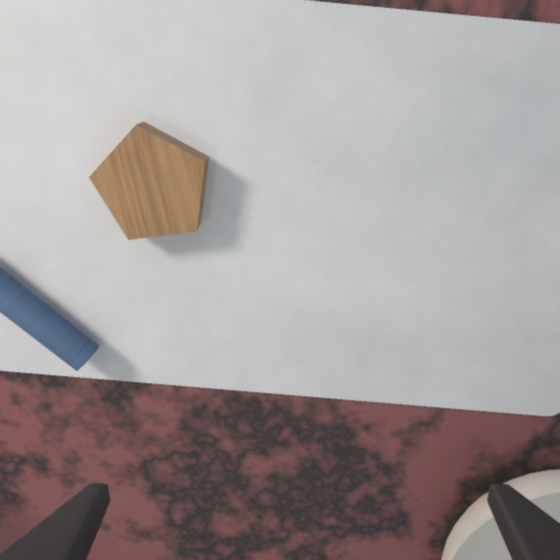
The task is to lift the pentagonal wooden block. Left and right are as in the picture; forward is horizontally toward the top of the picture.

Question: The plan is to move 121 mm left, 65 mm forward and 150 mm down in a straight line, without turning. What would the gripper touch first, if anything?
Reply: Nothing
